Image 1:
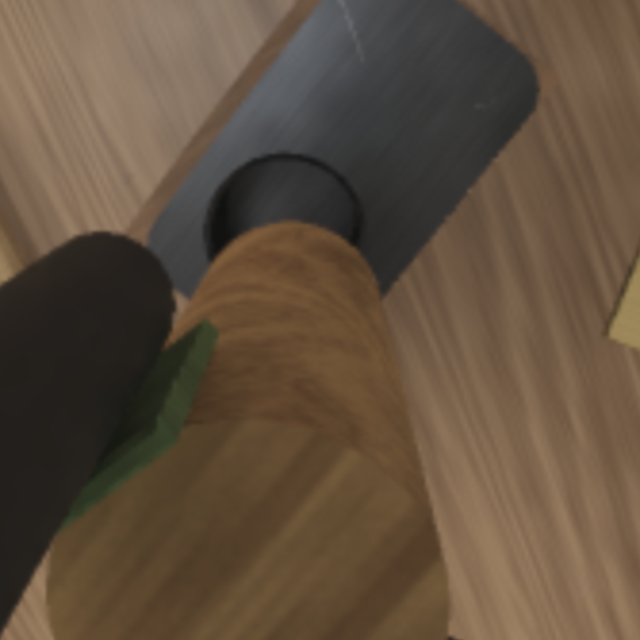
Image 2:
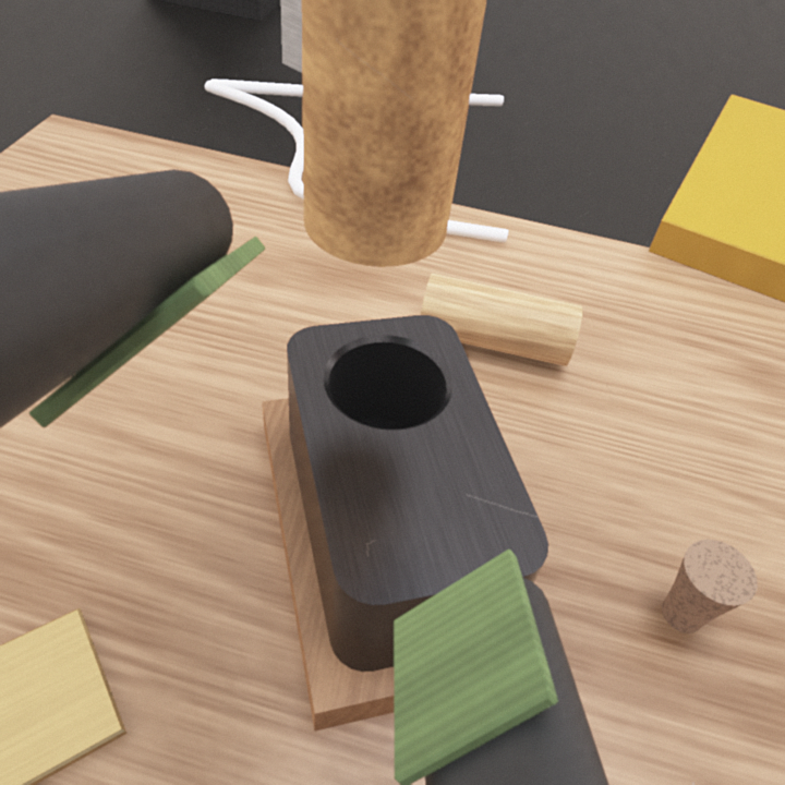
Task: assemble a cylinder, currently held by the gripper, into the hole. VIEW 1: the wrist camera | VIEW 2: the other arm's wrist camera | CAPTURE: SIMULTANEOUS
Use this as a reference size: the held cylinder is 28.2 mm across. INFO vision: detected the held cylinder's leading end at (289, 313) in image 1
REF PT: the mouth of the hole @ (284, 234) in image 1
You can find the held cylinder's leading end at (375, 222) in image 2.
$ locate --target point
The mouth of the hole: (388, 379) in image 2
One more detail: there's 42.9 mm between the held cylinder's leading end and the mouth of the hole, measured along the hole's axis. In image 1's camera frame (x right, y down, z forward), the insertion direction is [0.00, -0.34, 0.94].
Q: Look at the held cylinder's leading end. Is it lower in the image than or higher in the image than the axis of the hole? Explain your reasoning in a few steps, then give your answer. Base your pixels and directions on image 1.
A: Tip at (289, 313), hole at (284, 234)
Gap along the axis ≈ 42.9 mm
Pushed straight in, it lands at (297, 264)
Its miss has a component of 30.3 px down in the image
Scale that way ≈ 5.14 px/mm
Offset = 30.3 / 5.14 = 5.9 mm
Answer: lower
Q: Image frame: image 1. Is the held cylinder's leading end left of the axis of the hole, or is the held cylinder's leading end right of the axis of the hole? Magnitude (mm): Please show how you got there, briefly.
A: Tip at (289, 313), hole at (284, 234)
Gap along the axis ≈ 42.9 mm
Pushed straight in, it lands at (297, 264)
Its miss has a component of 12.2 px right
Scale that way ≈ 5.2 px/mm
Offset = 12.2 / 5.2 = 2.3 mm
Answer: right, 2.3 mm
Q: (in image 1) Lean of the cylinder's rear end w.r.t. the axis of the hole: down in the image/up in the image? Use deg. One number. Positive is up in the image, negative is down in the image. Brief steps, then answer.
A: Tip at (289, 313)
50 mm back along its center line: (274, 419)
If it were straight, that would be at (273, 418)
The difference has a component of 0.5 px down in the image
At about 8.98 px/mm, that's 0.5 / 8.98 = 0.1 mm
Its rear end leans asin(0.1 / 50) = 0° that way
Answer: 0
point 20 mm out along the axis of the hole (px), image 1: (280, 251)
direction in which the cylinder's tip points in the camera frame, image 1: [0.00, -0.34, 0.94]
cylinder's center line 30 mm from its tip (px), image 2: (388, 67)
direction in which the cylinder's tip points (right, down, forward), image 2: [-0.09, 0.67, 0.74]
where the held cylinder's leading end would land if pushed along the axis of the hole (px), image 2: (363, 372)
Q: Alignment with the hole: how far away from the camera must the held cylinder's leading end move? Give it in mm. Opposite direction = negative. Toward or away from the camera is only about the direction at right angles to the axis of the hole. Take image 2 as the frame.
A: -1.5
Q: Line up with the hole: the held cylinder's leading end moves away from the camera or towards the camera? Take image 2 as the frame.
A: towards
